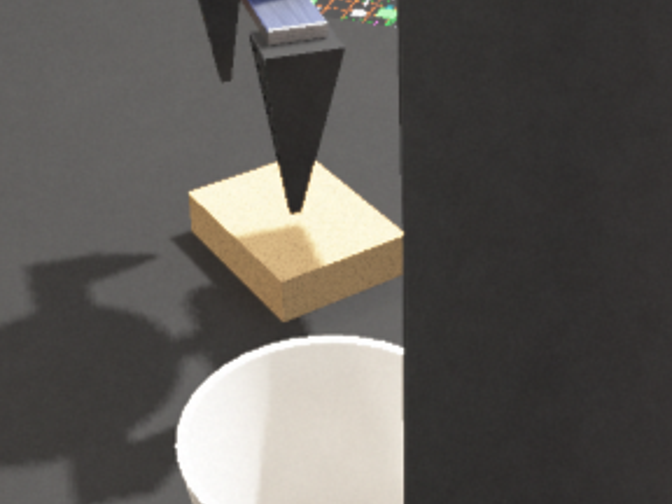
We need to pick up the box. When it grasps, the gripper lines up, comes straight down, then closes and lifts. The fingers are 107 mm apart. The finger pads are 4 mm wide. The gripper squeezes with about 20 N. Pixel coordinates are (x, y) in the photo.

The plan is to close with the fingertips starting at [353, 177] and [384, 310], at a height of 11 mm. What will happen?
It slips out as the fingers close.
